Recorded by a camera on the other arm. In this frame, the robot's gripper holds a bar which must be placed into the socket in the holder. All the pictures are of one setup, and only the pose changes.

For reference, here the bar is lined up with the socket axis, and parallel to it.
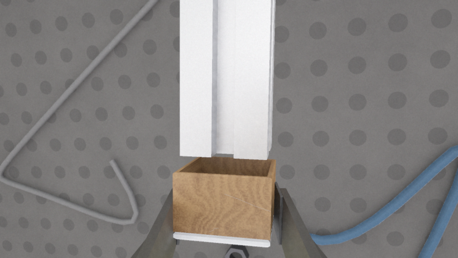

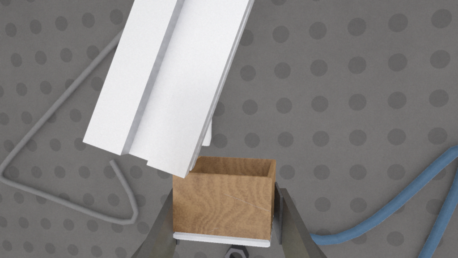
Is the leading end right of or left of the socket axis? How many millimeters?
29.3 mm left
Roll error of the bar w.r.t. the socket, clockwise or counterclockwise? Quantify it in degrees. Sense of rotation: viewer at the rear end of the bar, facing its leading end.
10 degrees counterclockwise
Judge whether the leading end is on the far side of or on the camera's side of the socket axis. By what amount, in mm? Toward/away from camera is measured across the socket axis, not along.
17.0 mm to the camera's side
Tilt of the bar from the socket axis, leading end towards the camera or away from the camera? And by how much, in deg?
4 degrees towards

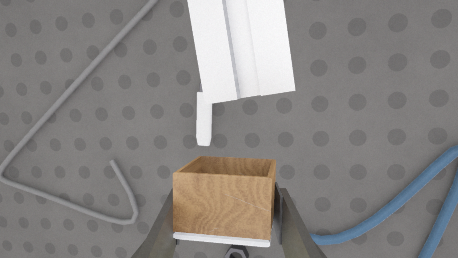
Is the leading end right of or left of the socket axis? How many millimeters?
8.5 mm right
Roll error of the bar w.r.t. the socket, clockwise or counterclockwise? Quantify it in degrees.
0 degrees
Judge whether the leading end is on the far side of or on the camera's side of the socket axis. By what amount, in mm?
1.8 mm to the camera's side
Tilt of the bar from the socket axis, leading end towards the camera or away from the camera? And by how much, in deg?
2 degrees away

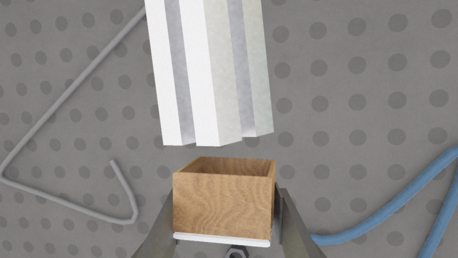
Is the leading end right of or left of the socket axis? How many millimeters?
4.3 mm left
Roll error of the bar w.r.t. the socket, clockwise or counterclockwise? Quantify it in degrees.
33 degrees clockwise
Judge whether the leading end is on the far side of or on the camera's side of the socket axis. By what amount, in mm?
0.2 mm to the far side
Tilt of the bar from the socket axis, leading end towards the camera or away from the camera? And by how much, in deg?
0 degrees

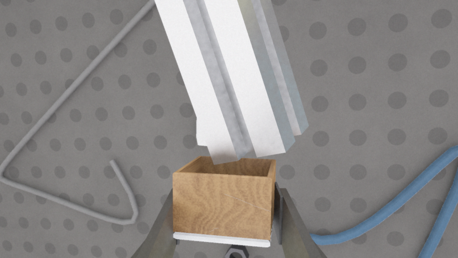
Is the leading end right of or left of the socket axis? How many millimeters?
12.8 mm right
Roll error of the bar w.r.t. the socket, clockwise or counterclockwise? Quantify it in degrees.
19 degrees clockwise
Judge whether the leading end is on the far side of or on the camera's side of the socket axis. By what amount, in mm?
5.6 mm to the far side
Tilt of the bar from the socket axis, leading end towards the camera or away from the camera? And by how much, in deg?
5 degrees away
